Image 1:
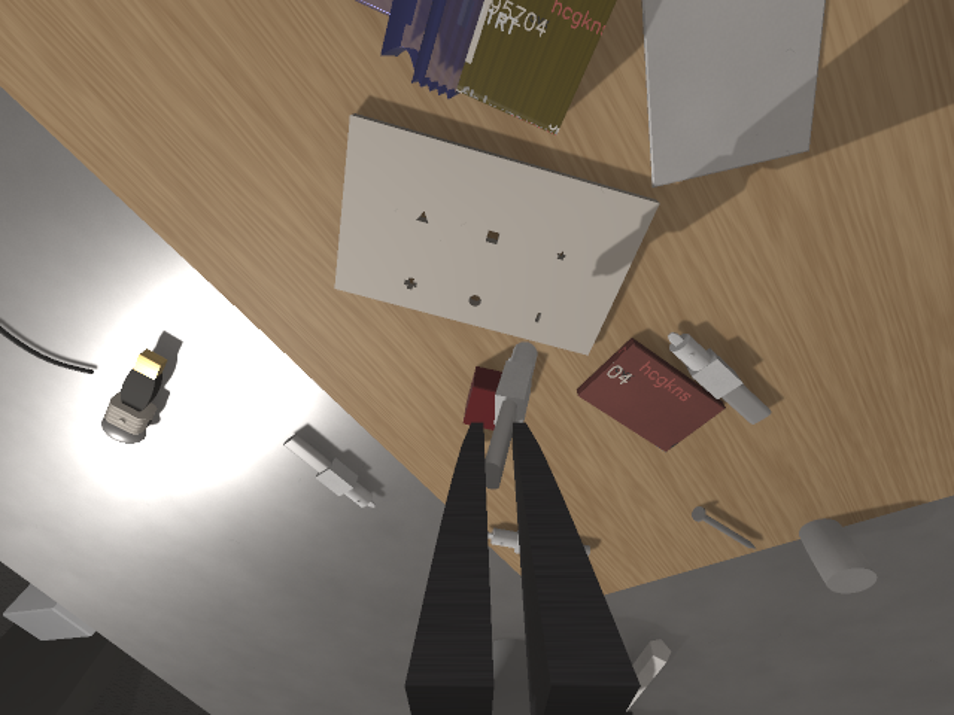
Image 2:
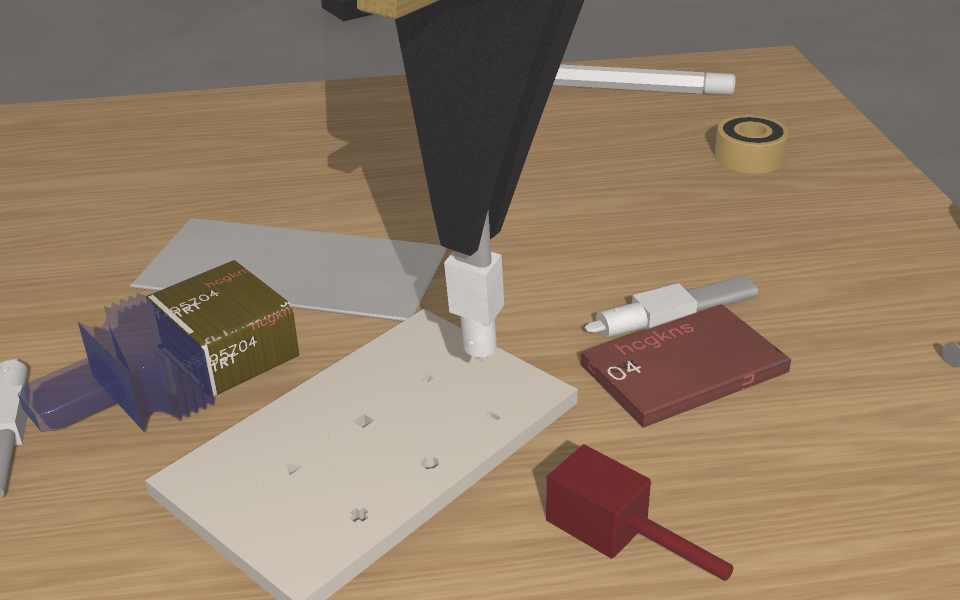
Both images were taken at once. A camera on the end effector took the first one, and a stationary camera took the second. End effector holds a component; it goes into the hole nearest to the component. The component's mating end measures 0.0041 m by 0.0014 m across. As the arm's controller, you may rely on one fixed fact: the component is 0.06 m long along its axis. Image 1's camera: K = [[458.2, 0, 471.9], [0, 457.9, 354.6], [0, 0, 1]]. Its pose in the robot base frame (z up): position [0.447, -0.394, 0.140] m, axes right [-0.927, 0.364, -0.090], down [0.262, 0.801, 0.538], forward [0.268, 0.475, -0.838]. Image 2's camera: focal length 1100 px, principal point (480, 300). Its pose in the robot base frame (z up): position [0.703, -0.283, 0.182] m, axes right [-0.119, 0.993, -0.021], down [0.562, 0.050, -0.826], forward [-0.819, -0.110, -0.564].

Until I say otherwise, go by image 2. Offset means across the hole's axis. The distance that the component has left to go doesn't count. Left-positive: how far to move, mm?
-3.1 mm
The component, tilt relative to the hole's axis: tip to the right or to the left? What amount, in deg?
right, 2°
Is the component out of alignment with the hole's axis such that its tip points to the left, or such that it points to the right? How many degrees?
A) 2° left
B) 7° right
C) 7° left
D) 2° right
D
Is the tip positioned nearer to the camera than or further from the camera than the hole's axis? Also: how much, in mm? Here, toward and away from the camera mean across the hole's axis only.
nearer, 3.3 mm
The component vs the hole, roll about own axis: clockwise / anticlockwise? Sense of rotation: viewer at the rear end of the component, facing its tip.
anticlockwise
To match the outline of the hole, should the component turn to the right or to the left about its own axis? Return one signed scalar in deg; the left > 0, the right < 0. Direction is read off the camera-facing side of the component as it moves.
14
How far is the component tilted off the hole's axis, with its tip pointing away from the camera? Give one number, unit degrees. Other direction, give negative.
9
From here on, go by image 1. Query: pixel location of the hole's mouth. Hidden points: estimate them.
(538, 317)
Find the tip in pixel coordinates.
(527, 343)
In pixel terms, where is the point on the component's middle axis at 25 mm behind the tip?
(515, 387)
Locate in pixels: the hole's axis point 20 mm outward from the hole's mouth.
(539, 344)
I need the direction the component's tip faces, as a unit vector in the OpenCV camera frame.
[0.24, -0.56, 0.79]
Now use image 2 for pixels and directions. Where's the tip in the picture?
(481, 360)
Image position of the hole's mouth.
(493, 415)
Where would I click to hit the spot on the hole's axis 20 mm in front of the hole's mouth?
(492, 359)
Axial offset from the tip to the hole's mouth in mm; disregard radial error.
22.1 mm
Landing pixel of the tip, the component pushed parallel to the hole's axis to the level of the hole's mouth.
(482, 423)
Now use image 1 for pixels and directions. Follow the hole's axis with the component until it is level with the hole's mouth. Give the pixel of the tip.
(527, 314)
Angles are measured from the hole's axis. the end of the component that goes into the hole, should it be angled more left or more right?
left
